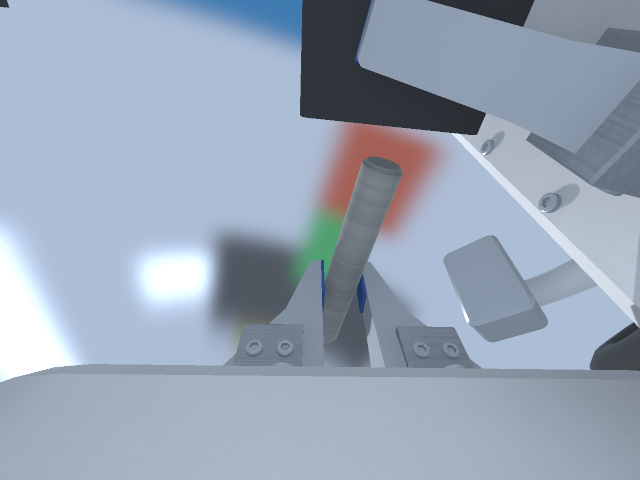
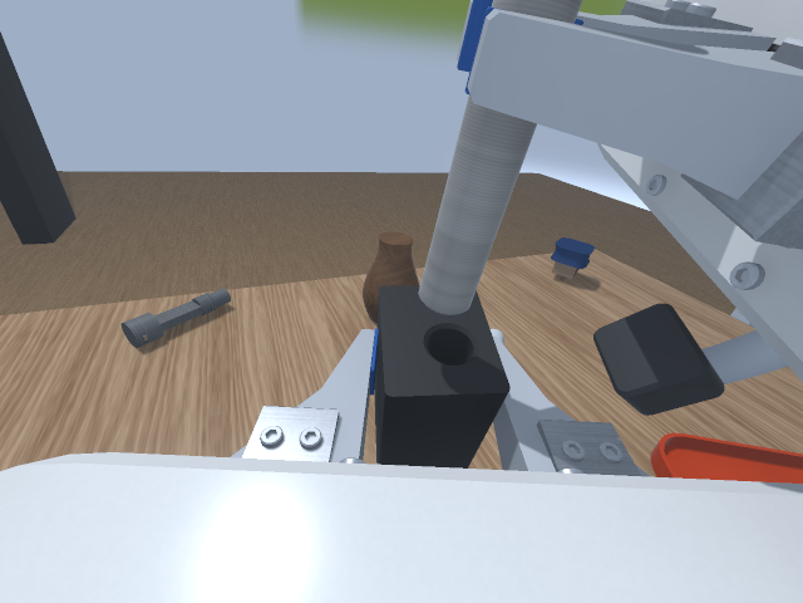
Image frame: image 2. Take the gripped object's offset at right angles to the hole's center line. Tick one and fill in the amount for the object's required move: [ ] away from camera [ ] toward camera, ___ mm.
Away from camera, 1 mm

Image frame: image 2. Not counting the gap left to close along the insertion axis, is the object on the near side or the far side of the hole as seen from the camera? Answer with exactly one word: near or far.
near

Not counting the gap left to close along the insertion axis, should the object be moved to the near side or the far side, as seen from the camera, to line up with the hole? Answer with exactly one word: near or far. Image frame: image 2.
far

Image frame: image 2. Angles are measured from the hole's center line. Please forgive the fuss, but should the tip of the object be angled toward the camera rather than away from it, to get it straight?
No

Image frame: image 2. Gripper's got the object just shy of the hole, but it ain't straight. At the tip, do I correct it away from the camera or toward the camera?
Away

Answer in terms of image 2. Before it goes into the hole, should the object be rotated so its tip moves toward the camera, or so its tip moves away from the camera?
It should be rotated so its tip moves away from the camera.

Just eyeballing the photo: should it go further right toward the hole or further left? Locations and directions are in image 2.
It should go further right.

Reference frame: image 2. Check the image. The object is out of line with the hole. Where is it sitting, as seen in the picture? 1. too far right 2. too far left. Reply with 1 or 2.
2

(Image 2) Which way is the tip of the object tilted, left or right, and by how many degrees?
Left, 4 degrees
